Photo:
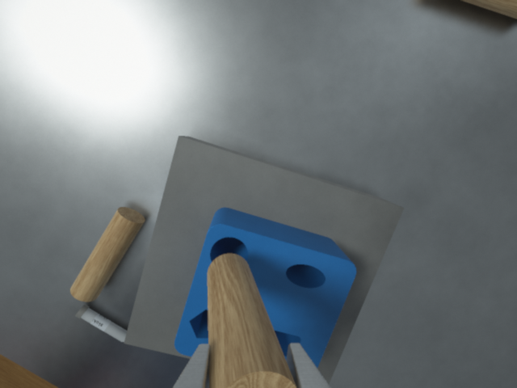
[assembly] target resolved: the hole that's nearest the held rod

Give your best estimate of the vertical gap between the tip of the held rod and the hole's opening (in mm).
22.9 mm

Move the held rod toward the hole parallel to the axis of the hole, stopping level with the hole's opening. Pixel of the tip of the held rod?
[230, 256]

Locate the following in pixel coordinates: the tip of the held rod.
[228, 273]

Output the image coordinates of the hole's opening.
[229, 255]

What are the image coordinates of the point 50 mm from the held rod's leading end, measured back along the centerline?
[239, 328]

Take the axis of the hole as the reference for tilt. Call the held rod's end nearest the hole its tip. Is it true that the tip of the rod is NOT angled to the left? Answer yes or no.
no

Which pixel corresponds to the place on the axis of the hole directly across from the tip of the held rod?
[227, 271]

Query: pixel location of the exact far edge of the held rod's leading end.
[226, 294]

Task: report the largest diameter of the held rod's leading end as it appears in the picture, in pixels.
43 px

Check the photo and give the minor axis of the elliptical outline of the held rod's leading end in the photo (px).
40 px

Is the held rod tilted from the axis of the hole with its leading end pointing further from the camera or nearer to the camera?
further

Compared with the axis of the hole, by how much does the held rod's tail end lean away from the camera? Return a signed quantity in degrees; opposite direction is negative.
-4.1
